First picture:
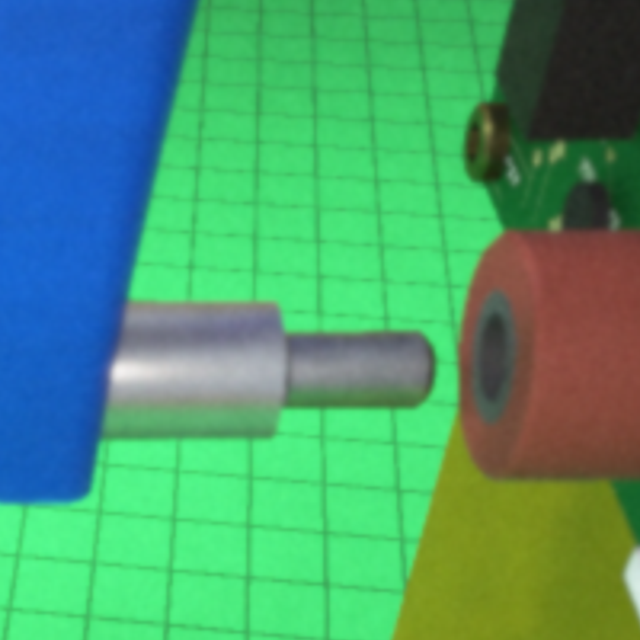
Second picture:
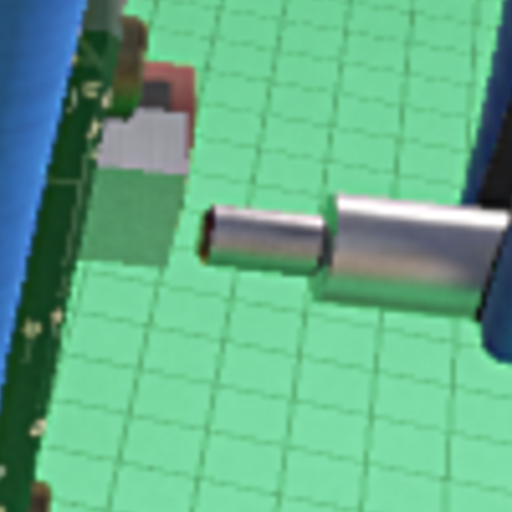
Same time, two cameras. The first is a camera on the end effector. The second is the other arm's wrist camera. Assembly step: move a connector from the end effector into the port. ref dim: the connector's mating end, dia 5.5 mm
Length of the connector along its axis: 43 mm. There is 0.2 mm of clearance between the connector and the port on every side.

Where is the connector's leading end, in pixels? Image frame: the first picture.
[428, 369]

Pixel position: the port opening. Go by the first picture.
[493, 357]

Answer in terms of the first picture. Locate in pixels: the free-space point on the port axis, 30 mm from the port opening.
[41, 360]

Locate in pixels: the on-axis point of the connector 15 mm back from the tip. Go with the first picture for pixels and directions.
[214, 370]

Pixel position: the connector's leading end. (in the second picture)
[199, 233]

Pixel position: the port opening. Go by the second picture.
[180, 160]

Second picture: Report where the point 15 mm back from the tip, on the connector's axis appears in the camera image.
[369, 253]

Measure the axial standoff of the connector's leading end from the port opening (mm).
2.4

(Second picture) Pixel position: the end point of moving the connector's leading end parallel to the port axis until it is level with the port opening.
[171, 230]

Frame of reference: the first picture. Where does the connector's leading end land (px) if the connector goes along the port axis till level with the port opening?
[463, 369]

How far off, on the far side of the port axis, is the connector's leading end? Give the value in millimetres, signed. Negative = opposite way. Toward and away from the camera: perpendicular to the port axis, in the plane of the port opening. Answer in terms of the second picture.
-1.5

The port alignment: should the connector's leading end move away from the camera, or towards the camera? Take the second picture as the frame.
away

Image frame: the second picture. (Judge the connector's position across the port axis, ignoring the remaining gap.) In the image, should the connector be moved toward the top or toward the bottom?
Top

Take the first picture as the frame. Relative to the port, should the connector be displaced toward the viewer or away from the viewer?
Toward the viewer

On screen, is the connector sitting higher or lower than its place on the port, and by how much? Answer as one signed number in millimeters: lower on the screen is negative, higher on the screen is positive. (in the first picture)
-0.8 mm

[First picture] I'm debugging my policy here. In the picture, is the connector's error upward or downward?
Downward
